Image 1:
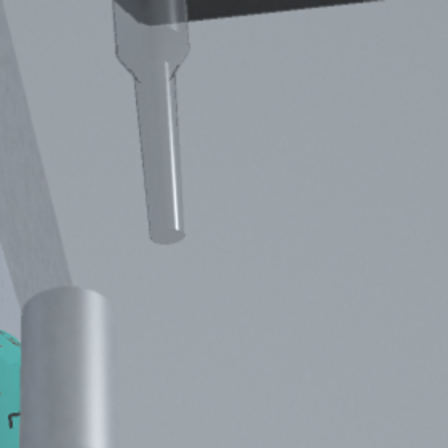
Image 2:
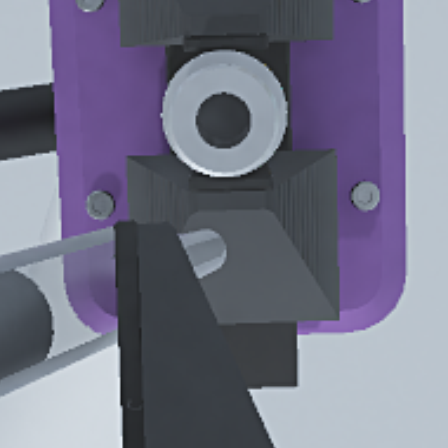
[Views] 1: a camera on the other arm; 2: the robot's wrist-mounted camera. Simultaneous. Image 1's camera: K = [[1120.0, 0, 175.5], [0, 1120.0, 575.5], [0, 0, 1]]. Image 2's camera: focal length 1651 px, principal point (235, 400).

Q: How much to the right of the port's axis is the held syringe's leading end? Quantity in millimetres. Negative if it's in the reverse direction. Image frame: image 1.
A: 11.8
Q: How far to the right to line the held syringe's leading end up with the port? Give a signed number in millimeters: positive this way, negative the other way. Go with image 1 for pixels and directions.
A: -11.8
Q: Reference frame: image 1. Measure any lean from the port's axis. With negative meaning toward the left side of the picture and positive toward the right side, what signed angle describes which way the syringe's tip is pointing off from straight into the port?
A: +2°
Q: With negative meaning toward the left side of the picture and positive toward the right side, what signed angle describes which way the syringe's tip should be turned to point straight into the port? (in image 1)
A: -2°
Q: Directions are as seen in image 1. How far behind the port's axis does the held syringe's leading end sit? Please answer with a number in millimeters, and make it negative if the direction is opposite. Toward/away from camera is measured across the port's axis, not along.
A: -3.1
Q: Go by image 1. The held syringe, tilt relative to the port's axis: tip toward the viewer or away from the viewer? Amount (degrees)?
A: 16° away
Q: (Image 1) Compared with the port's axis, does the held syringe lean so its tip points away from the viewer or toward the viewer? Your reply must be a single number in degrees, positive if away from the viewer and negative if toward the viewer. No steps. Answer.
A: 16
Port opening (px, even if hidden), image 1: (69, 314)
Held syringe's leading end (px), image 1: (167, 236)
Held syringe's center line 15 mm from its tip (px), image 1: (158, 119)
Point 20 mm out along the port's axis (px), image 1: (68, 184)
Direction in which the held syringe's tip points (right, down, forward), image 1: [0.08, 0.99, -0.15]
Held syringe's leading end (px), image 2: (206, 250)
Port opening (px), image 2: (223, 120)
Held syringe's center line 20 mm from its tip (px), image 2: (138, 275)
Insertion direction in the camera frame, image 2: [0.00, -0.20, 0.98]
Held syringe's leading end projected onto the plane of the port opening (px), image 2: (207, 241)
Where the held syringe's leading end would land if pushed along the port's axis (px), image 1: (170, 295)
